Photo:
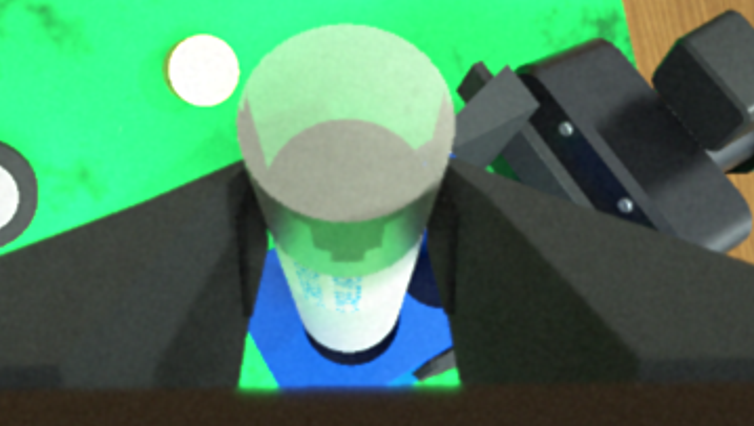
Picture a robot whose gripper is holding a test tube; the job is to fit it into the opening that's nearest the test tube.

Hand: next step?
It's lined up and straight, so push it straight in.
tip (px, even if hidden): (348, 301)
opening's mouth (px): (350, 315)
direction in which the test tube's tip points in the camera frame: [0.01, 0.34, 0.94]
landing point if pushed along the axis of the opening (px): (348, 315)
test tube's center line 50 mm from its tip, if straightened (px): (348, 252)
